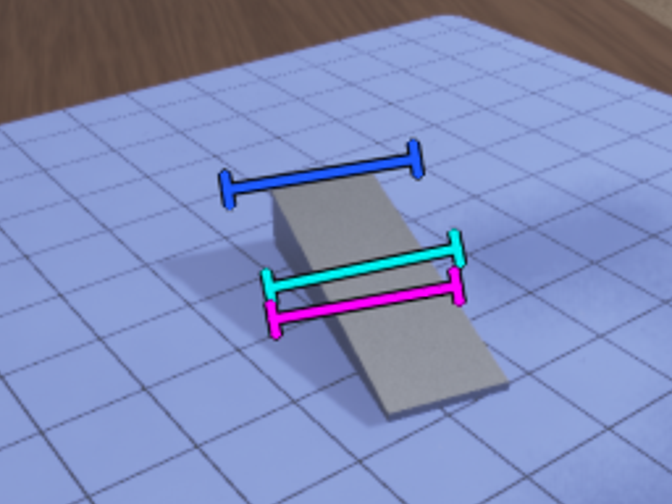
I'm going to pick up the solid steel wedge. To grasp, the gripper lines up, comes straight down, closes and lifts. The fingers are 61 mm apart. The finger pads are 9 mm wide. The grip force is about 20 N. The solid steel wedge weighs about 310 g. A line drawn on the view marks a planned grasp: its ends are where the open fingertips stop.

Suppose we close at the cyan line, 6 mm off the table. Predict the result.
It's held firmly, and lifts cleanly.
